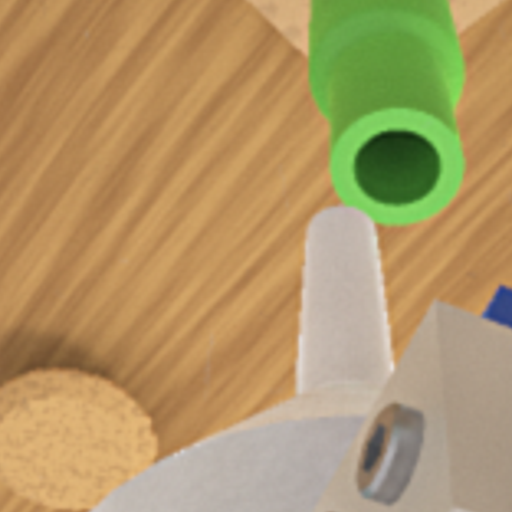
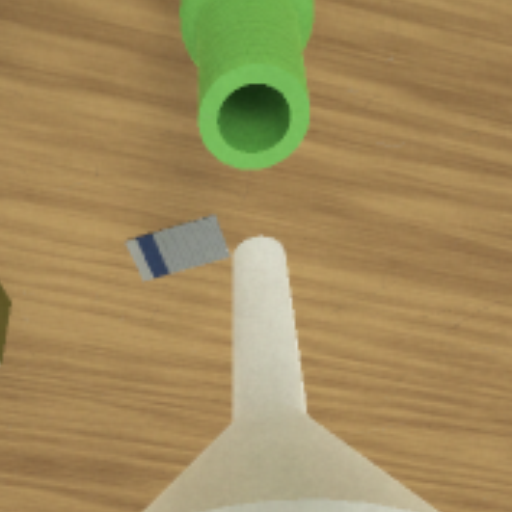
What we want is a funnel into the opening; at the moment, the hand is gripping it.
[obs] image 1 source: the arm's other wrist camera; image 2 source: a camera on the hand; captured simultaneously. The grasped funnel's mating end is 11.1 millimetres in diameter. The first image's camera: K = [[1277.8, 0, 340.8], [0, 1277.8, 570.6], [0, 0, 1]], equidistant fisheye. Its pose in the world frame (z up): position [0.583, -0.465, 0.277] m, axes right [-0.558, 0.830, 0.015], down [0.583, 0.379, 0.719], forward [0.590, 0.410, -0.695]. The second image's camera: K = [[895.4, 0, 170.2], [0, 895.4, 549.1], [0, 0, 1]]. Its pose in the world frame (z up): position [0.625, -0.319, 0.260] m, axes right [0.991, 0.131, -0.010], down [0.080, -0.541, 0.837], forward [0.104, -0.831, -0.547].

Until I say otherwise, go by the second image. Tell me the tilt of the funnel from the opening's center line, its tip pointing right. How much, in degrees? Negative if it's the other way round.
0
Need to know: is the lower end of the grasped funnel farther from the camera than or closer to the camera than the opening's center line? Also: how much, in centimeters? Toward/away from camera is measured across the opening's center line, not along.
0.92 cm farther
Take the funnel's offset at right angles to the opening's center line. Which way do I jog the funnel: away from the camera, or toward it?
toward
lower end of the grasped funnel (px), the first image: [341, 235]
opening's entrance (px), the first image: [397, 168]
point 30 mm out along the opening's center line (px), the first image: [409, 278]
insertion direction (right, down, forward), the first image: [-0.02, -0.72, 0.70]
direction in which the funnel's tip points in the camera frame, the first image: [-0.02, -0.72, 0.70]
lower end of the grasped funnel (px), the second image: [258, 258]
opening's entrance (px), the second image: [254, 119]
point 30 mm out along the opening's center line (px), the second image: [261, 229]
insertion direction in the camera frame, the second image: [0.01, -0.84, 0.55]
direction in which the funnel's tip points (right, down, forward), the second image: [0.01, -0.84, 0.55]
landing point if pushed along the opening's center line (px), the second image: [252, 167]
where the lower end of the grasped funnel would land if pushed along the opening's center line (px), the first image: [338, 146]
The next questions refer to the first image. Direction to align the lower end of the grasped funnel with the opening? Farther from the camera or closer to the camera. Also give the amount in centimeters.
0.43 cm farther
